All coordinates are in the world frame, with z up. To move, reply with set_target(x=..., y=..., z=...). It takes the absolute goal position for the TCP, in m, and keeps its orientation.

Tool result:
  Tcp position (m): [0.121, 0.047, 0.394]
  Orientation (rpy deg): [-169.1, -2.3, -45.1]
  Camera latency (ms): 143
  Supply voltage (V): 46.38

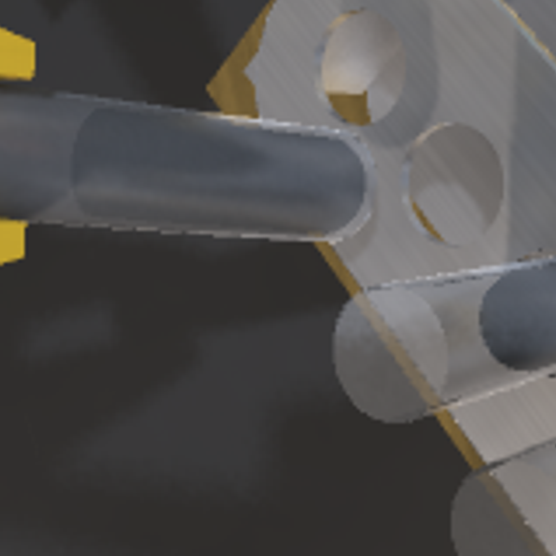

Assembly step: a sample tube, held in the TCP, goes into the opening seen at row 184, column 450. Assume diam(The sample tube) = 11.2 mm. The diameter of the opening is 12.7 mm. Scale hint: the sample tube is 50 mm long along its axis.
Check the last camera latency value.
143 ms
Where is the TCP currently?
[0.121, 0.047, 0.394]
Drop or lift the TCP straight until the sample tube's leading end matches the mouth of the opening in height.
set_target(x=0.121, y=0.047, z=0.385)
